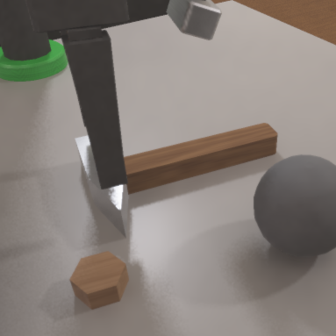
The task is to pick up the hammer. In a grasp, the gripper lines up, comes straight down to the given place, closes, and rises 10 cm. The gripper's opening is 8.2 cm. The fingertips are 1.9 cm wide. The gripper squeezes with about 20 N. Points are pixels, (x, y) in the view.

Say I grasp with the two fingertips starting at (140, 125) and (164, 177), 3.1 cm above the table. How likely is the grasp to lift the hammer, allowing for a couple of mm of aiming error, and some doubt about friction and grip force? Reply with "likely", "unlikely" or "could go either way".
unlikely
